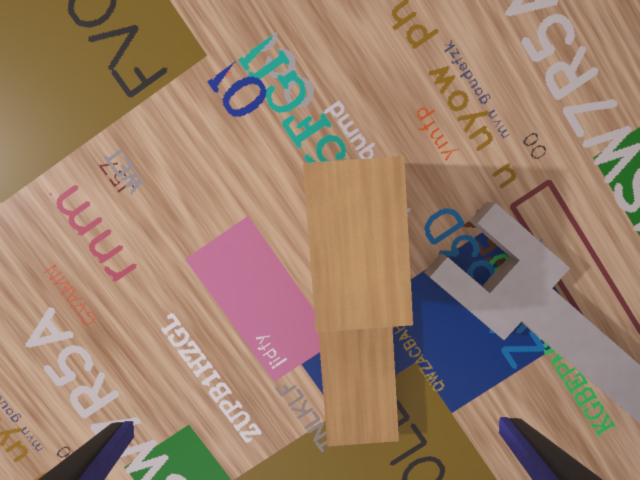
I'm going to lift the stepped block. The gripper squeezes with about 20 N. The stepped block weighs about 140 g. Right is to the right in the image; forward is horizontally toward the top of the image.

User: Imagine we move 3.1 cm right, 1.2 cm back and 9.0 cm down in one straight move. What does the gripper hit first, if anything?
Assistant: Nothing

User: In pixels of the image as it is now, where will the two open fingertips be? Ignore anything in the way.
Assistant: (291, 344) and (491, 342)

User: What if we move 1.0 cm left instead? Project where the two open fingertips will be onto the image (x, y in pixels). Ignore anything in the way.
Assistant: (91, 430) and (455, 426)

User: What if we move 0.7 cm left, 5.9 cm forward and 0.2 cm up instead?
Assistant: (82, 167) and (481, 164)

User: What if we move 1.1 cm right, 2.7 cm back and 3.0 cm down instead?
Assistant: (213, 460) and (493, 457)

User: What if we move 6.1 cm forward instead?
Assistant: (120, 161) and (511, 158)
